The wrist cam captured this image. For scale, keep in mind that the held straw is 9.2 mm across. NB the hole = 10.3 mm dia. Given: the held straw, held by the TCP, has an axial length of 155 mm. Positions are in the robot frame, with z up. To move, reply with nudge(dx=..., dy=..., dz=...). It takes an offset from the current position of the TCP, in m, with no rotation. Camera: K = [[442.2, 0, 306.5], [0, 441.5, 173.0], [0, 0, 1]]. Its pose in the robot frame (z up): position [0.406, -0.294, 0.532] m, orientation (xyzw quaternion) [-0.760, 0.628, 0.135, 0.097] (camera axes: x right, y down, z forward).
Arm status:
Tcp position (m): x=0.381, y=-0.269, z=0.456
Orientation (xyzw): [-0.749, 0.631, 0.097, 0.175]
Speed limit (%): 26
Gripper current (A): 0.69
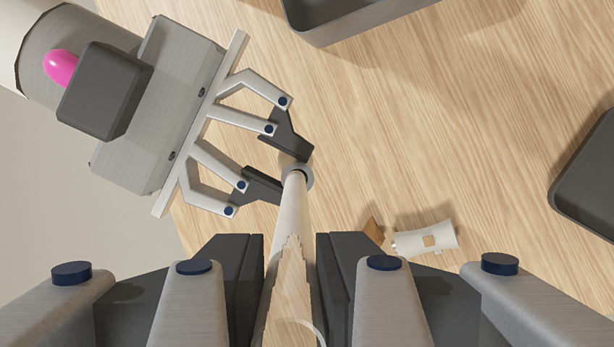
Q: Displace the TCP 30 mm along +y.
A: nudge(dx=0.000, dy=0.030, dz=0.000)

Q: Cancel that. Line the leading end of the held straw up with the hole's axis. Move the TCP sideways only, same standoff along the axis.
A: nudge(dx=-0.001, dy=-0.001, dz=-0.001)
